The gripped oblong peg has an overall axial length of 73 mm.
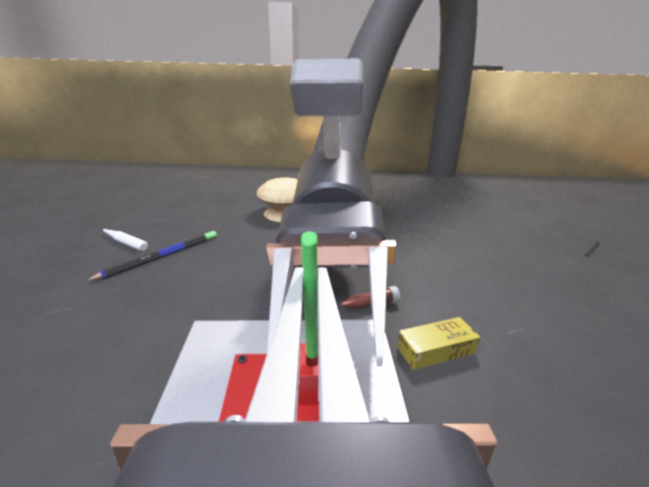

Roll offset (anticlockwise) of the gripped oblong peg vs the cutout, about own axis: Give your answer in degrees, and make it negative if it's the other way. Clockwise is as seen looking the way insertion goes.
-1
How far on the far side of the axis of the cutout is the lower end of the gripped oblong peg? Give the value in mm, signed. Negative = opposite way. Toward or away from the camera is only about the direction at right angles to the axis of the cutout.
-1
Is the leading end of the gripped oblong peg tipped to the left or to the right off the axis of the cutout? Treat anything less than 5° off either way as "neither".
neither
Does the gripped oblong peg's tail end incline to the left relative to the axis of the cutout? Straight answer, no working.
yes
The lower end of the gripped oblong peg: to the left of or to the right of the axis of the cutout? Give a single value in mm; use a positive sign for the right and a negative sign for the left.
0
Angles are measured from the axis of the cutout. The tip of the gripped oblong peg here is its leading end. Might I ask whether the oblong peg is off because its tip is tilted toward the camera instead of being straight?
No
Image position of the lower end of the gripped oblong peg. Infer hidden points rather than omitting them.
(312, 350)
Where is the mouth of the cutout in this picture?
(312, 358)
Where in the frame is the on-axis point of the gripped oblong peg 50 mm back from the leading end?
(310, 279)
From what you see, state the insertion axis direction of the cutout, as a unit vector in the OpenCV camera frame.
[-0.02, 0.89, 0.46]
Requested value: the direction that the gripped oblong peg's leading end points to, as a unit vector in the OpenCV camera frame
[0.00, 0.84, 0.54]
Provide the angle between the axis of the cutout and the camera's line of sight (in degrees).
44°
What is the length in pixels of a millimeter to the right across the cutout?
1.8
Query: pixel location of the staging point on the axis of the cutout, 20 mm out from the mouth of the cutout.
(312, 331)
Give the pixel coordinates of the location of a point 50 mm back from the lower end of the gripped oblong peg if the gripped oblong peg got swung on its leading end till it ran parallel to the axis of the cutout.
(313, 273)
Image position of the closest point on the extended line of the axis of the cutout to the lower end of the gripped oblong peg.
(312, 349)
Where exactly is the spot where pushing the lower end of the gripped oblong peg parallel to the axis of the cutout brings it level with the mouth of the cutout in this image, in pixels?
(312, 360)
